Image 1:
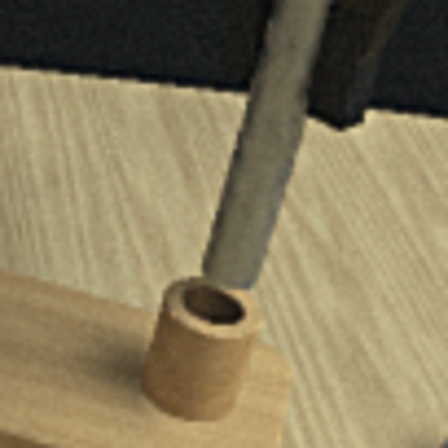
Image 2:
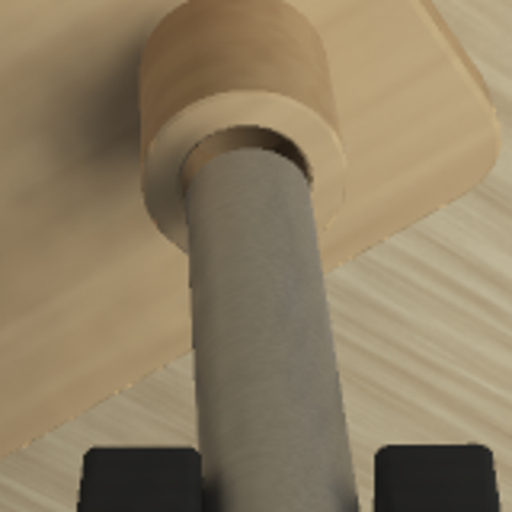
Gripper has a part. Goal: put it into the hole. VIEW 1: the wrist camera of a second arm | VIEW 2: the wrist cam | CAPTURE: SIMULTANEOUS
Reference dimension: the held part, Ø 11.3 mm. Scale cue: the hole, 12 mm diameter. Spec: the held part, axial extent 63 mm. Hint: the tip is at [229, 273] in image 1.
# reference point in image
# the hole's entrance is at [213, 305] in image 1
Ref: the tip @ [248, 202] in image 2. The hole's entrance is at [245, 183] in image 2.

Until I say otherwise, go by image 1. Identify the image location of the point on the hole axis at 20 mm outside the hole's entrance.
[239, 217]

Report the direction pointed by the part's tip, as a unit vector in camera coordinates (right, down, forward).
[-0.19, 0.82, 0.53]

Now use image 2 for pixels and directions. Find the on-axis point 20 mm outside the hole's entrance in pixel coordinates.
[258, 309]

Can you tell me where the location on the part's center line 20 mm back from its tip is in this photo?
[262, 336]

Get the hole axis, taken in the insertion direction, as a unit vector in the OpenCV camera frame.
[-0.07, -0.56, 0.82]

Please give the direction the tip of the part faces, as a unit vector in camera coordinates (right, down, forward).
[-0.07, -0.56, 0.82]

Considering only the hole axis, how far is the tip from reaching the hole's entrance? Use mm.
6.7 mm

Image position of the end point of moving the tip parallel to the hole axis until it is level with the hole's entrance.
[244, 163]

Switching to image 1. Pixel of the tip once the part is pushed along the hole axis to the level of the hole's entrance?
[221, 302]

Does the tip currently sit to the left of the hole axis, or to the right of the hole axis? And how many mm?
1.1 mm right

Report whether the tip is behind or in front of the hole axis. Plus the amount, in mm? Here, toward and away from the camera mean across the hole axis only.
1.9 mm behind

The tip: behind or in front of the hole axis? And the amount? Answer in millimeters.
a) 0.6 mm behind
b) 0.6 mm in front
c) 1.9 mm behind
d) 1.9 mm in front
c
